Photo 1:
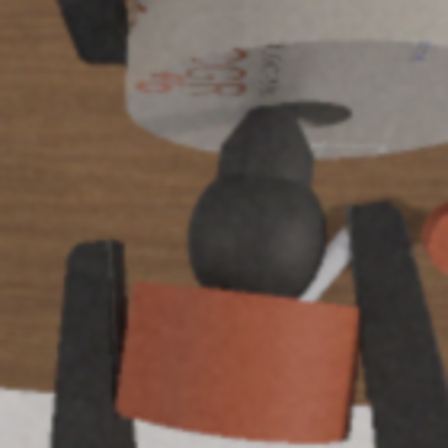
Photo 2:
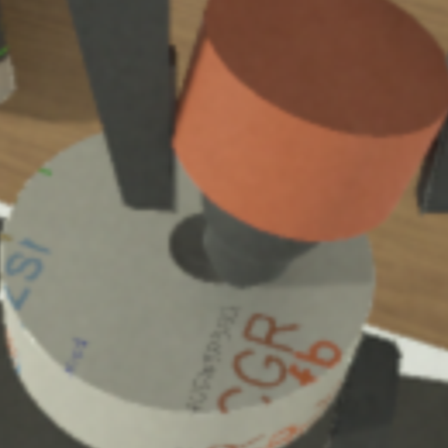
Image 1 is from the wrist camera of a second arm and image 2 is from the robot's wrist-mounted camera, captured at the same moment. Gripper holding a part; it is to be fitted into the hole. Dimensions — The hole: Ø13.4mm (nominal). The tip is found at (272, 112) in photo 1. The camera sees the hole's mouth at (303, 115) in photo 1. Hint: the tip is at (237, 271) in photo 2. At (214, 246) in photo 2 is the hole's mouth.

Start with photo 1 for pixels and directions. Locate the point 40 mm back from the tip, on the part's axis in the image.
(233, 418)
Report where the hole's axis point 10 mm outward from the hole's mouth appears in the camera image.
(305, 187)
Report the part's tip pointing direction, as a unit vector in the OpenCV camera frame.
[0.13, -0.94, 0.32]
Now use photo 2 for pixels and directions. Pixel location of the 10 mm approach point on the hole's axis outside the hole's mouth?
(222, 199)
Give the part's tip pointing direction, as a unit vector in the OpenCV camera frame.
[-0.22, 0.68, 0.70]
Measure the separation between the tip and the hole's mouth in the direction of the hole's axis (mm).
0.6 mm
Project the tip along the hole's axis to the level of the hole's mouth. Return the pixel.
(237, 273)
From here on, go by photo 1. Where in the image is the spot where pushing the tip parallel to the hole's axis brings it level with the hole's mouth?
(272, 108)
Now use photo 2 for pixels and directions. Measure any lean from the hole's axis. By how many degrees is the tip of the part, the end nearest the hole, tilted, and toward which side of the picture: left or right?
8° to the left
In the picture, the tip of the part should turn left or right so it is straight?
right
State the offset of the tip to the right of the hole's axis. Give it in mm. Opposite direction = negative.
3.8
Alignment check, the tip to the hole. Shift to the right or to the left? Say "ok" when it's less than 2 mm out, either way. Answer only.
left
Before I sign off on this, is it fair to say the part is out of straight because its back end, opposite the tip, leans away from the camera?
Yes
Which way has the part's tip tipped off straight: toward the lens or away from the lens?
Toward the lens, by 2°.
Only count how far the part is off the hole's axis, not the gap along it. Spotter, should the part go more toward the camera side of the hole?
No
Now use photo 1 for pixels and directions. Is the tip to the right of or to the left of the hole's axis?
left
